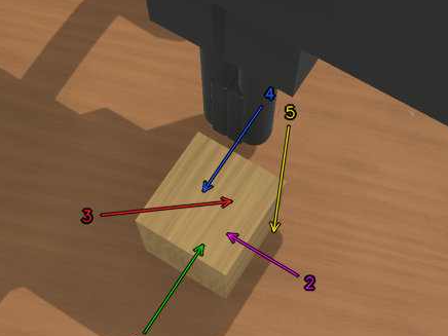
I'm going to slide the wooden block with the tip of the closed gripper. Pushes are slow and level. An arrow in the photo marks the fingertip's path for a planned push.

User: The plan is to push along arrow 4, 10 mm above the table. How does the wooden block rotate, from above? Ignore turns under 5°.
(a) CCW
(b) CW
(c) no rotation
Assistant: a
